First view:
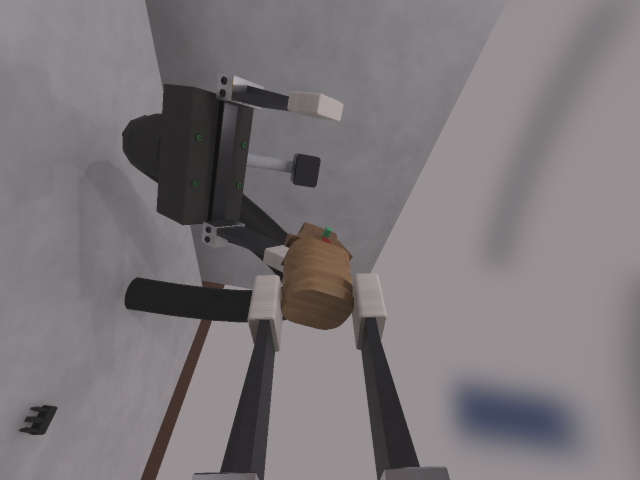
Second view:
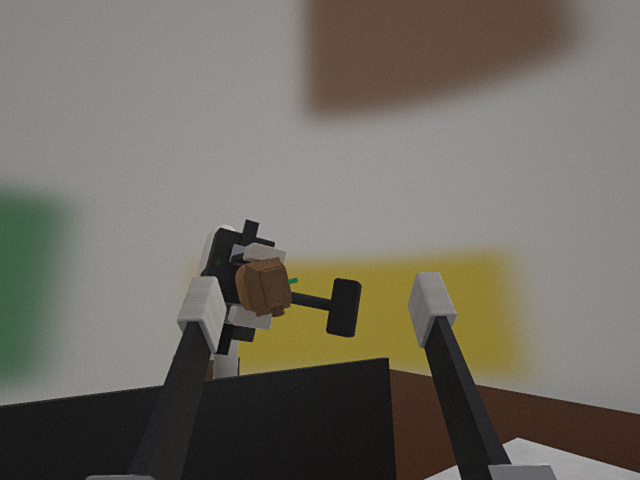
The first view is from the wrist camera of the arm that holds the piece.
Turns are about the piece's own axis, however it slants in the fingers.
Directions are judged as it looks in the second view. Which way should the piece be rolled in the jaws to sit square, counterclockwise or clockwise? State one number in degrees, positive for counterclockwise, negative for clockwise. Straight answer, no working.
-26

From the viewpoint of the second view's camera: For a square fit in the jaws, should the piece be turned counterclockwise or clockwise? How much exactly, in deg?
clockwise, 26°

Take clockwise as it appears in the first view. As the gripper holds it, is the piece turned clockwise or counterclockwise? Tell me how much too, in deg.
clockwise, 26°

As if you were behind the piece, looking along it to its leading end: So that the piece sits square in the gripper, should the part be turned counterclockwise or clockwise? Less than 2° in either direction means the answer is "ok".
counterclockwise

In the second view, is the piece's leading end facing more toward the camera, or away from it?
toward
